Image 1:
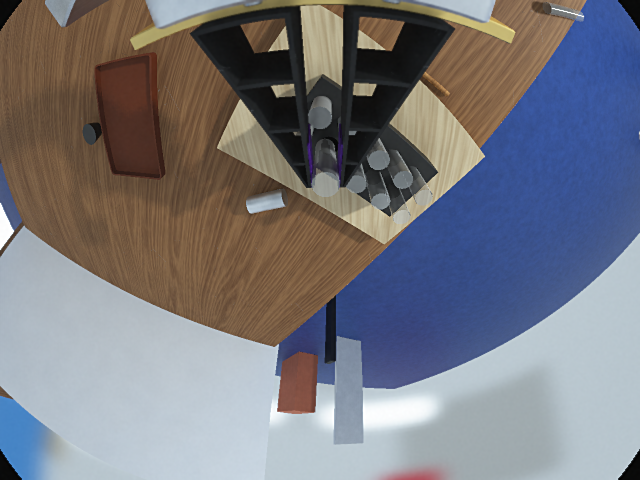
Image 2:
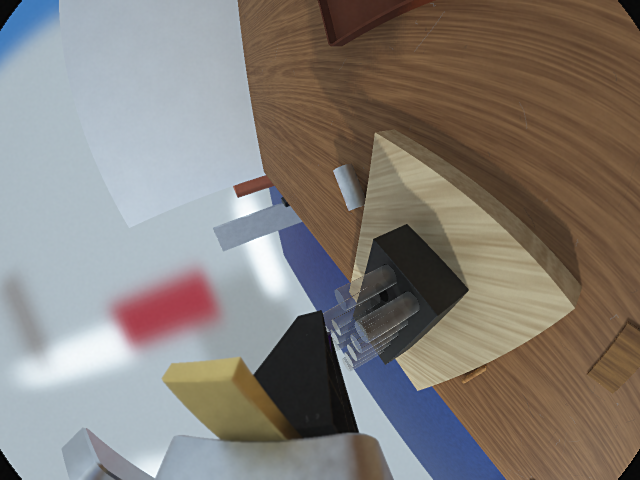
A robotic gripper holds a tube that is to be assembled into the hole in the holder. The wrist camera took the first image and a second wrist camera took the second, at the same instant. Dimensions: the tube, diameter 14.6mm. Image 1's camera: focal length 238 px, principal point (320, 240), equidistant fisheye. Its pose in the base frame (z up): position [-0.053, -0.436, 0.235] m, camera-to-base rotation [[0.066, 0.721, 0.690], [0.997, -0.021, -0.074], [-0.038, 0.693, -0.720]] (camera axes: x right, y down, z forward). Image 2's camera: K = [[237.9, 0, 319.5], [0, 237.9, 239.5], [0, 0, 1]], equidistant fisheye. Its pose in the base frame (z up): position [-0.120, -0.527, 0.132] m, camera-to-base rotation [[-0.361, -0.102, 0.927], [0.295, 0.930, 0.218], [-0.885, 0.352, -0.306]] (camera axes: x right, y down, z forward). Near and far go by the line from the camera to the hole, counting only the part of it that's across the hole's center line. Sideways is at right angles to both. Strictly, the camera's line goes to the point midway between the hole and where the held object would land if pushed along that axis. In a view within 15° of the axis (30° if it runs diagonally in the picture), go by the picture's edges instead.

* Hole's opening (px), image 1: (329, 145)
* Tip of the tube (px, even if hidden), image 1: (325, 147)
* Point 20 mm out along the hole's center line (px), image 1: (328, 155)
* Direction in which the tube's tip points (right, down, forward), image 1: [0.01, -0.63, 0.78]
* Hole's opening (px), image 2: (381, 292)
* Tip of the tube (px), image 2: (374, 293)
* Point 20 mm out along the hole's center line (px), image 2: (359, 304)
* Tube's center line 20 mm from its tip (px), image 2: (353, 307)
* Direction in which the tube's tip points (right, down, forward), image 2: [0.84, -0.39, 0.38]
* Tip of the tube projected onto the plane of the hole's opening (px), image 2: (382, 289)
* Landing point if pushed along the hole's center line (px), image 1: (325, 144)
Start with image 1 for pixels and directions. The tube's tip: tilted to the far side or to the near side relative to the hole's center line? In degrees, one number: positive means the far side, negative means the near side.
5
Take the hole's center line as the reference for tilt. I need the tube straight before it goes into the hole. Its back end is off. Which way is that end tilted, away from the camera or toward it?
Toward the camera.
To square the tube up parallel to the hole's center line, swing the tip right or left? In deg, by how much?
Right, 1 deg
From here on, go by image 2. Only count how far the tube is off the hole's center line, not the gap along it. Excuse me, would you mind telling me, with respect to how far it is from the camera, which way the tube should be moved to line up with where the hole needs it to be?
Farther from the camera
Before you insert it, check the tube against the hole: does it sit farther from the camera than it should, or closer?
Closer
